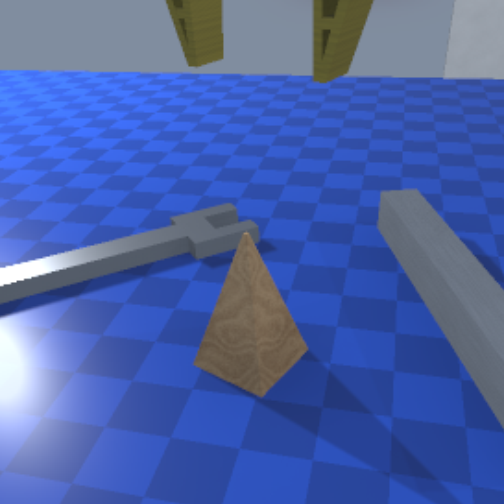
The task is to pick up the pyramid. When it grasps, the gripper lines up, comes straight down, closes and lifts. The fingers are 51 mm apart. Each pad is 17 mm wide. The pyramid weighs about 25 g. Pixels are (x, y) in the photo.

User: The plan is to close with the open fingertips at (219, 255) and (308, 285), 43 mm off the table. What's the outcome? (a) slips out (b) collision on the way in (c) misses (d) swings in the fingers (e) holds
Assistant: e
